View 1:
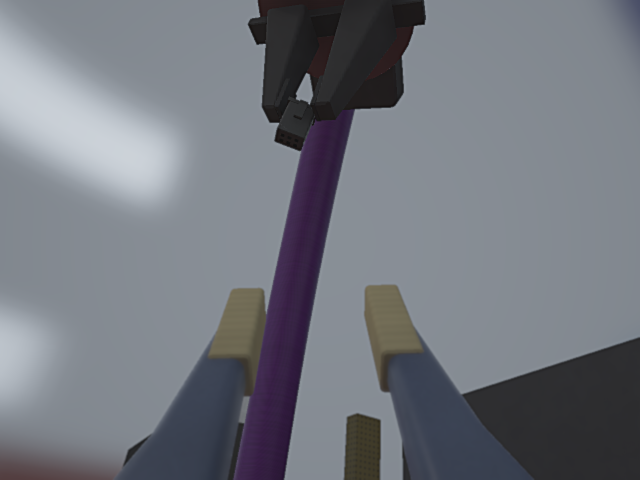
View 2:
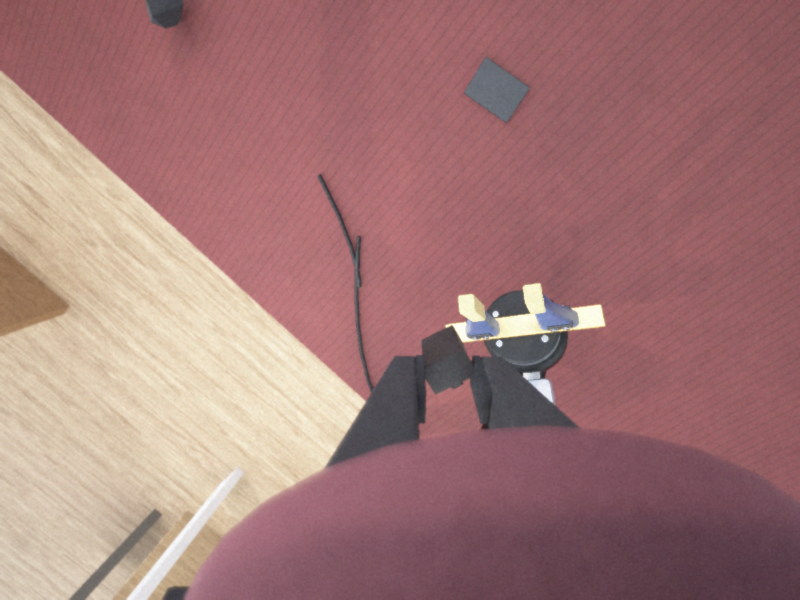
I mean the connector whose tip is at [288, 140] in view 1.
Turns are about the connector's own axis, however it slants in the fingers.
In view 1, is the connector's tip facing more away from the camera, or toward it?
toward

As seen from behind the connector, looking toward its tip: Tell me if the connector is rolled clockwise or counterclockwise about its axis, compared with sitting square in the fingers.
counterclockwise

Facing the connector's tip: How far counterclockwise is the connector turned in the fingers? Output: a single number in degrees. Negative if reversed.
-30

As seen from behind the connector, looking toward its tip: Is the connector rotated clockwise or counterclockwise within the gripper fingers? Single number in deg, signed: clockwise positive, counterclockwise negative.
-30
